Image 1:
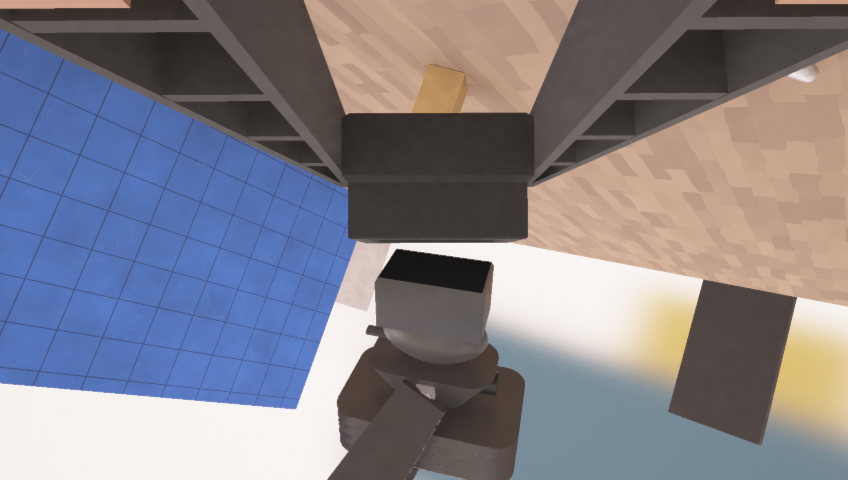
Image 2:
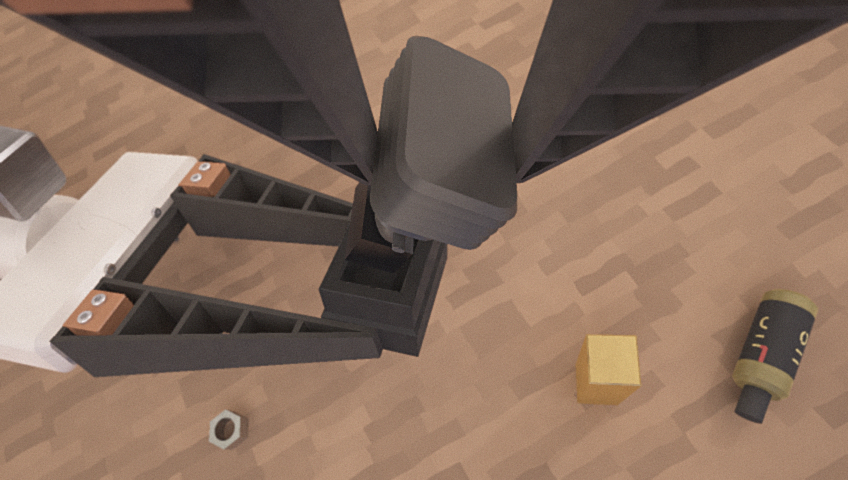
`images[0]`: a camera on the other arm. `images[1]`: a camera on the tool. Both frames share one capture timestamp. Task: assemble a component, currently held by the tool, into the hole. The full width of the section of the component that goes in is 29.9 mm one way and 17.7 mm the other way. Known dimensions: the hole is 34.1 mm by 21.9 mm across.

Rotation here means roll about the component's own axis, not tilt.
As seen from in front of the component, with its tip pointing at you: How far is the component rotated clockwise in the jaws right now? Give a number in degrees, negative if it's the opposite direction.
-2

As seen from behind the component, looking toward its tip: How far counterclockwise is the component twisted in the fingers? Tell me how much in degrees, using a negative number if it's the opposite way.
-2

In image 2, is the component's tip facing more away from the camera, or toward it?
away
